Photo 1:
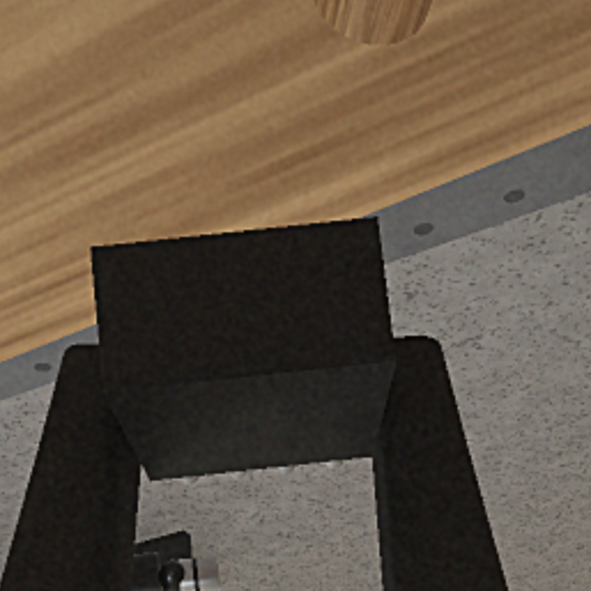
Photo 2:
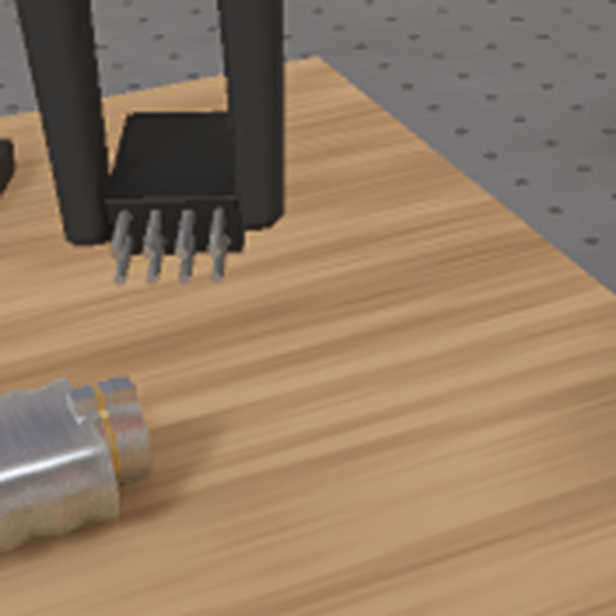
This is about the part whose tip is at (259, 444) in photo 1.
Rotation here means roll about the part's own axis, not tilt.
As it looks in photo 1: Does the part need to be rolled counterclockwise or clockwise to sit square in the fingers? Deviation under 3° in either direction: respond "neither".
Clockwise
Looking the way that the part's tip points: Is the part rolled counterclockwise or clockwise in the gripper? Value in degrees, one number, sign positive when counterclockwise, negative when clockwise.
5
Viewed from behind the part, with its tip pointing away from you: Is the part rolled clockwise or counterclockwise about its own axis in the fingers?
Counterclockwise
